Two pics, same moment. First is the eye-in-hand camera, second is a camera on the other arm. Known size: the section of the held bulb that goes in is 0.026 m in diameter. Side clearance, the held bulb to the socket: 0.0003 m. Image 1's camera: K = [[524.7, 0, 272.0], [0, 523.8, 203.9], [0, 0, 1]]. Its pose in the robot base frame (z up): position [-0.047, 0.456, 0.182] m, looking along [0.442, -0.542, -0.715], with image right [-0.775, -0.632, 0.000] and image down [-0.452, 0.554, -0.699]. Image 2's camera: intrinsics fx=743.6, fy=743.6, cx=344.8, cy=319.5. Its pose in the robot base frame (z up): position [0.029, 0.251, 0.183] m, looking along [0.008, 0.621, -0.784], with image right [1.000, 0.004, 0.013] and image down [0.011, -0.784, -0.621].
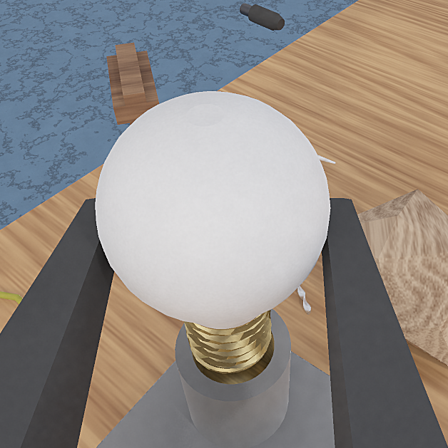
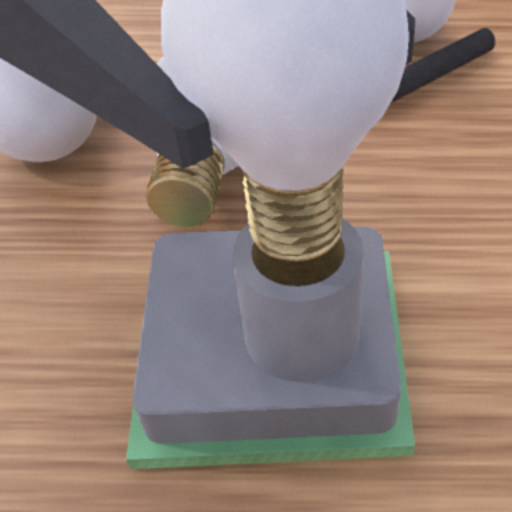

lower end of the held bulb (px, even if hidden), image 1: [229, 336]
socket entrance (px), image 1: [233, 344]
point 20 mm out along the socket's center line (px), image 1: [229, 310]
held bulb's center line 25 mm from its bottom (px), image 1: [224, 289]
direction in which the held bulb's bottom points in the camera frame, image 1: [0.00, 0.70, 0.71]
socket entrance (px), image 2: [298, 251]
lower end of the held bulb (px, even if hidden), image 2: [296, 229]
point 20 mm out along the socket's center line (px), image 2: [295, 198]
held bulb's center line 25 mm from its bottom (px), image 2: [292, 158]
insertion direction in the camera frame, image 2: [-0.01, 0.62, 0.78]
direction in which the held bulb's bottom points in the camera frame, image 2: [-0.01, 0.62, 0.78]
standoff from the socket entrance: 7.2 mm
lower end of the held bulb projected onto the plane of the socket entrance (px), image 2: [297, 247]
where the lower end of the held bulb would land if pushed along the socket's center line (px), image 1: [231, 348]
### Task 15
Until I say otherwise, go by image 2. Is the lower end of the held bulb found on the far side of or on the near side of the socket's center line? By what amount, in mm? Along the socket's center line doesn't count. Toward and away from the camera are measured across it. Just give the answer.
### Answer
1.3 mm to the far side
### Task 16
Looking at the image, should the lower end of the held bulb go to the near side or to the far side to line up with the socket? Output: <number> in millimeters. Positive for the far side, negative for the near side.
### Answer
-1.3
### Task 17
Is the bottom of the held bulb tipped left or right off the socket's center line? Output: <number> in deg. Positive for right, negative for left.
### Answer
0
